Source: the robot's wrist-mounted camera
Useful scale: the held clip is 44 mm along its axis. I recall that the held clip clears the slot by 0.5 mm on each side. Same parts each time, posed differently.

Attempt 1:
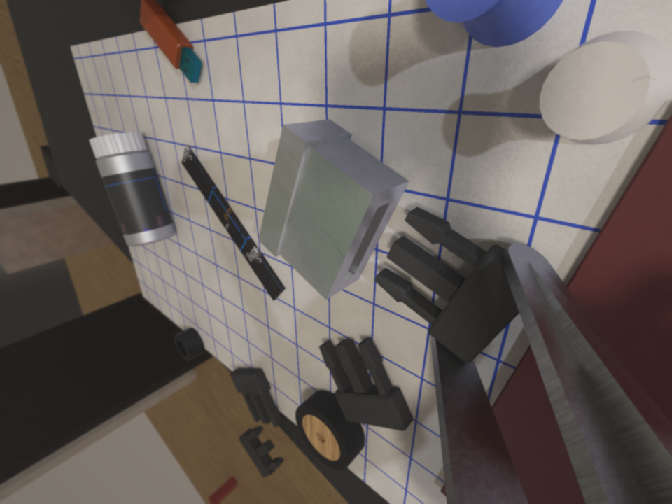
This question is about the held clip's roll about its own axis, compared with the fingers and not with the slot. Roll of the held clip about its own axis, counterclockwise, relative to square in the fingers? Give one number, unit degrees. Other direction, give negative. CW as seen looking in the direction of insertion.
-2
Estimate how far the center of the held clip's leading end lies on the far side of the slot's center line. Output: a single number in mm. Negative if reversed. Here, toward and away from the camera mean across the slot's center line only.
-1.8
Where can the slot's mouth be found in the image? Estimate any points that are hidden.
(364, 244)
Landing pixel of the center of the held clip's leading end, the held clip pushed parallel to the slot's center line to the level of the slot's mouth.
(374, 230)
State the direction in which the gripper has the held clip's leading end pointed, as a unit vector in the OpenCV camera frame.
[-0.74, -0.58, 0.34]
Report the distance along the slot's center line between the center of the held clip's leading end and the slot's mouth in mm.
9.5 mm

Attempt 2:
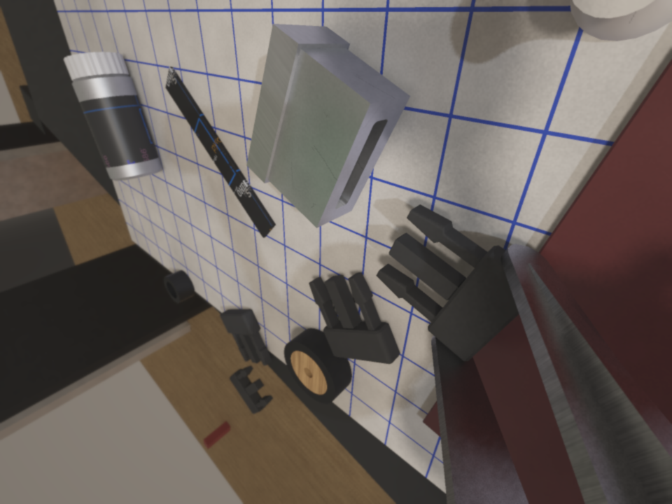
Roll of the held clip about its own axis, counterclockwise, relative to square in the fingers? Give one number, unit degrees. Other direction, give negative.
0
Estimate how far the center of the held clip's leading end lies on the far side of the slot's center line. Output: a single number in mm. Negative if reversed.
8.4
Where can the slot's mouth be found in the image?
(359, 168)
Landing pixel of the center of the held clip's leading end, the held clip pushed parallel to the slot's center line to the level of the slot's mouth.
(346, 196)
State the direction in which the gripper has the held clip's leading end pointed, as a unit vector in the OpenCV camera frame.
[-0.71, -0.61, 0.35]
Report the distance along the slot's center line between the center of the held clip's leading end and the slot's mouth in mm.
26.4 mm

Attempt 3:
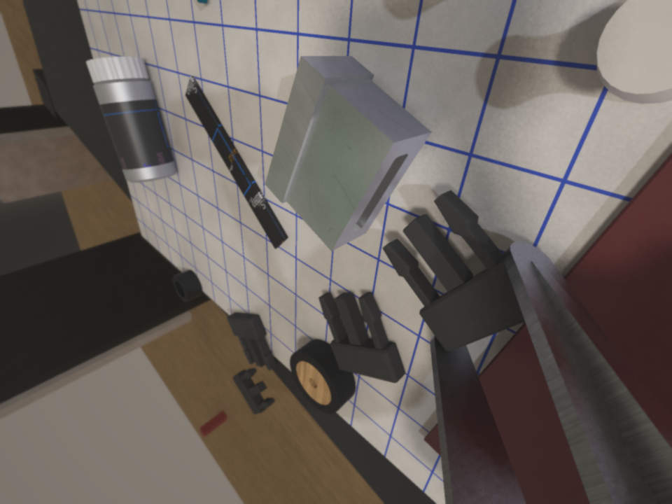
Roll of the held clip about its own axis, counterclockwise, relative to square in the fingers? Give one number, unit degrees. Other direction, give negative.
-1
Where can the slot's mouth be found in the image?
(376, 197)
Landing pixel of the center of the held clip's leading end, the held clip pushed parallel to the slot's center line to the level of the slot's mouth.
(382, 191)
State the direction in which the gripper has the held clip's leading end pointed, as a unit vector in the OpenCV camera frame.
[-0.55, -0.81, 0.20]
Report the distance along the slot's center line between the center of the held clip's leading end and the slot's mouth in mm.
15.9 mm

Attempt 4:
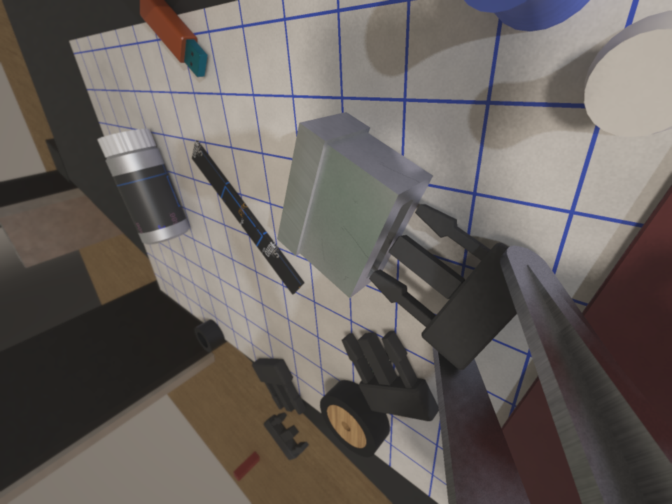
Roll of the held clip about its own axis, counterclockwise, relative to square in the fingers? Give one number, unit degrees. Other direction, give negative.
-23
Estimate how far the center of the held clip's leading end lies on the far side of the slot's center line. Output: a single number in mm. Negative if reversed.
-1.4
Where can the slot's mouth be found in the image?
(387, 242)
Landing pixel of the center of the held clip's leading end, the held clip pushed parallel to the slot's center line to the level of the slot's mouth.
(390, 237)
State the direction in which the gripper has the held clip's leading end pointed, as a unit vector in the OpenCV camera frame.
[-0.71, -0.61, 0.35]
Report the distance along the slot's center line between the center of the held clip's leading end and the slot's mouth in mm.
3.0 mm
